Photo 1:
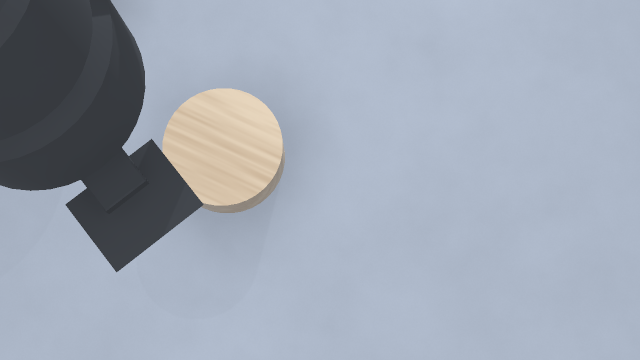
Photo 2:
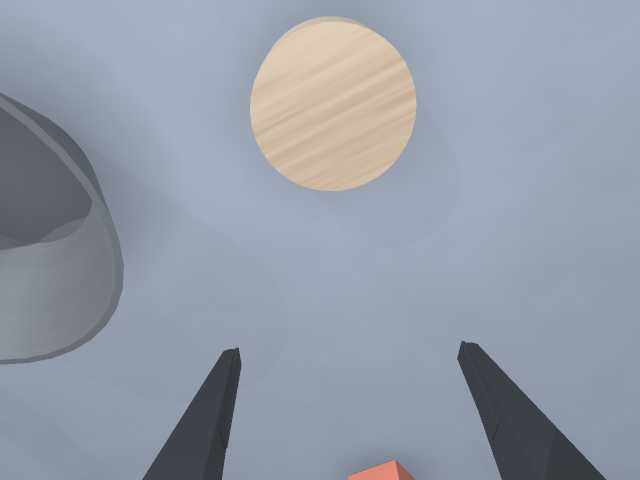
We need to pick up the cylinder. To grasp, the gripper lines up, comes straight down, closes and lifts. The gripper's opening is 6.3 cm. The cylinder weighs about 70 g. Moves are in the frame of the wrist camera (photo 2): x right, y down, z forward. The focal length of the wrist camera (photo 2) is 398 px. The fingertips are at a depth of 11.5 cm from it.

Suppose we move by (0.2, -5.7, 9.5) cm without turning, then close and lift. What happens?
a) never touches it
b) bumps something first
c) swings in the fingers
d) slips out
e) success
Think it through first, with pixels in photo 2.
Open fingertips: (279, 195) and (399, 192)
Their height above the table: 1.0 cm
Way in: clear.
Between the pads: nothing. They close 0.9 cm to the side of it.
Answer: a

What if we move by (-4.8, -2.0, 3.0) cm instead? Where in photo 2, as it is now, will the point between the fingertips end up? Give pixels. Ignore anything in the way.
(212, 273)

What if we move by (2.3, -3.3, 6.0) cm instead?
(391, 239)
